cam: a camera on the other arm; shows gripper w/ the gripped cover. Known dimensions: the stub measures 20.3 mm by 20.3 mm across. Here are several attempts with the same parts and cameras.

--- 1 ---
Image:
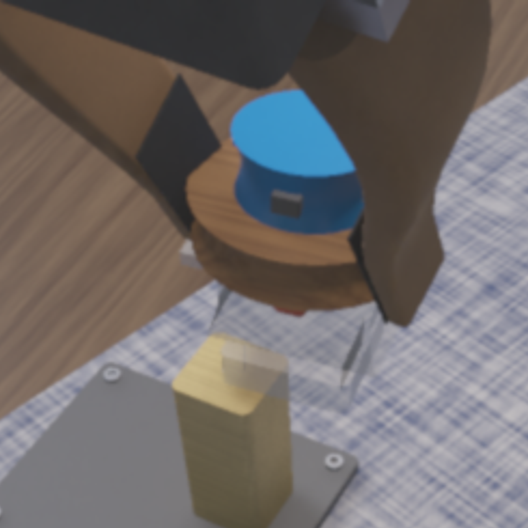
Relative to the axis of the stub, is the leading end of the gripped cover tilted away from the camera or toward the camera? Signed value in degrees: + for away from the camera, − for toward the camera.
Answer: 0
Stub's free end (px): [230, 372]

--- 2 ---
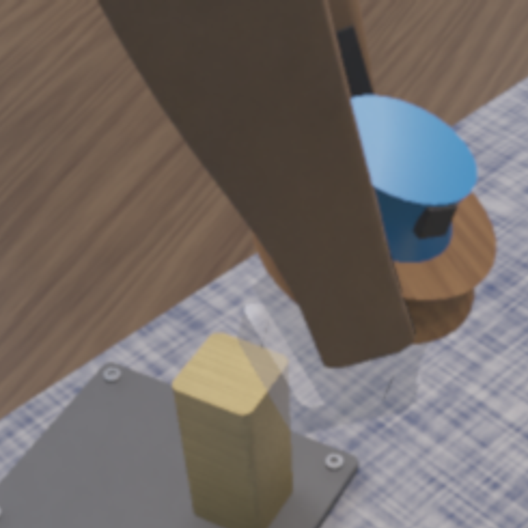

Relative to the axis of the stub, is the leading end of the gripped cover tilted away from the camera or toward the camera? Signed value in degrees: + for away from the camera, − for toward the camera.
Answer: 1
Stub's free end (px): [230, 372]
